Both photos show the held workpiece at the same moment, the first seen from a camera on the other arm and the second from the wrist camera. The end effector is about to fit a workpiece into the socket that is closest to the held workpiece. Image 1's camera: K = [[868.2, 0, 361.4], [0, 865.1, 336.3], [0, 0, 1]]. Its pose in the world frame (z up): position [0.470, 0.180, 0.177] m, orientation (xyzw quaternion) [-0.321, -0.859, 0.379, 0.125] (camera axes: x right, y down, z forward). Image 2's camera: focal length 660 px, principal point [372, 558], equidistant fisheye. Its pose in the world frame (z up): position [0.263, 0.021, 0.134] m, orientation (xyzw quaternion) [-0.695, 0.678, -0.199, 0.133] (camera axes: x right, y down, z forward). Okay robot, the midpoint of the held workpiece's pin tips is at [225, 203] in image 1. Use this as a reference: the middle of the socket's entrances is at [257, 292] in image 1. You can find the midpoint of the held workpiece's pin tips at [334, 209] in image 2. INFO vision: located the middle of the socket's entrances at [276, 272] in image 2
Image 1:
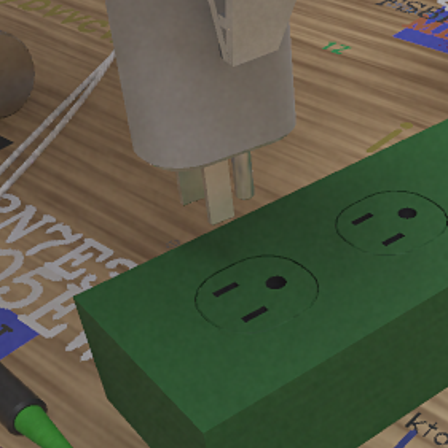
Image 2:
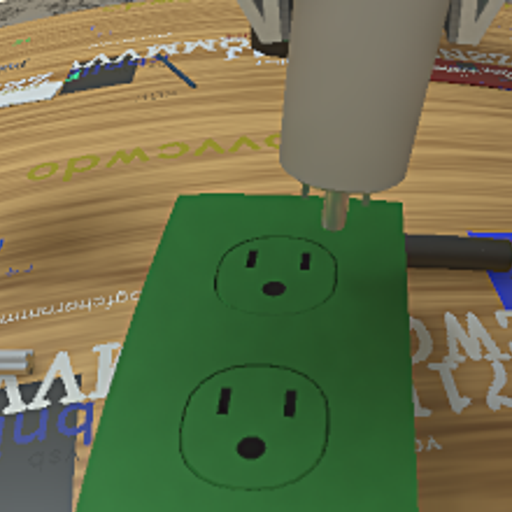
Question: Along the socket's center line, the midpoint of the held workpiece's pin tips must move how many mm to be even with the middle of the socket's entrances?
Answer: 19.7 mm
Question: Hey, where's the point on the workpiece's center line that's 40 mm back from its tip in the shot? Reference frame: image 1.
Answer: [204, 40]
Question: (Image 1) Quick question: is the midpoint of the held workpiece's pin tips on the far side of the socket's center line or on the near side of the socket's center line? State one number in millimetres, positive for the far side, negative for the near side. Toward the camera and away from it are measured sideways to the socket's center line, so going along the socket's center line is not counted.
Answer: 11.5
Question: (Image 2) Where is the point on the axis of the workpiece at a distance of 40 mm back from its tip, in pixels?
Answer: [362, 36]
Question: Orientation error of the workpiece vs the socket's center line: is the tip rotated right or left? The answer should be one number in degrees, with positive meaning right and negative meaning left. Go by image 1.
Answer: -2
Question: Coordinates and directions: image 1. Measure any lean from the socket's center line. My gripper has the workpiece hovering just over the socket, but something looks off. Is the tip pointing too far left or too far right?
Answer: Too far left.
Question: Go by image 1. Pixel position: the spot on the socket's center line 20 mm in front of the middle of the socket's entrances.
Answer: [247, 227]
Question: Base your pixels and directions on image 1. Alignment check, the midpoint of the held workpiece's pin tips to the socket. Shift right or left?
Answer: Right
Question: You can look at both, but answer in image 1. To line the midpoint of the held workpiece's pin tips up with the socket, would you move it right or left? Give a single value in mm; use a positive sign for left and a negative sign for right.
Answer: -4.4
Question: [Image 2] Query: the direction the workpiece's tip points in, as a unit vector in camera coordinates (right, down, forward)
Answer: [-0.16, 0.39, 0.91]
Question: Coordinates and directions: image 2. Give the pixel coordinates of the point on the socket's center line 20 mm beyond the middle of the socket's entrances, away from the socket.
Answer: [276, 200]
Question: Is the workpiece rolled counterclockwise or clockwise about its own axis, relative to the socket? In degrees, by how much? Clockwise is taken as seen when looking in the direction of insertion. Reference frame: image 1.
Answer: 0°
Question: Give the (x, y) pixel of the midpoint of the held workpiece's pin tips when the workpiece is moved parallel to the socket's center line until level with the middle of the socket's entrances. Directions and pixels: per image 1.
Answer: [235, 267]
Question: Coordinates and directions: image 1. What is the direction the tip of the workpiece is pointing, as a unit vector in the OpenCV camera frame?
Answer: [0.01, 0.79, 0.61]
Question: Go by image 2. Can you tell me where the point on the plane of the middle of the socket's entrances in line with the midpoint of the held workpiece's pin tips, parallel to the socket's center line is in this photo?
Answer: [329, 280]
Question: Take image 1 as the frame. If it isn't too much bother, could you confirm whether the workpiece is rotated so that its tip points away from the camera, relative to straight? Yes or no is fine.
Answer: No
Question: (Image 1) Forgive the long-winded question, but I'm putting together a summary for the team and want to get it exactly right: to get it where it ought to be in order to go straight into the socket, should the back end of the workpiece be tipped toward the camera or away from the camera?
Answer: Toward
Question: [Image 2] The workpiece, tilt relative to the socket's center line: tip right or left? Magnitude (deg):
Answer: Left, 3°
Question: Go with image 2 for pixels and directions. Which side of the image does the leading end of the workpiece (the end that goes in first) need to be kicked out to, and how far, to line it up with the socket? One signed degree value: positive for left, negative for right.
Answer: -3°
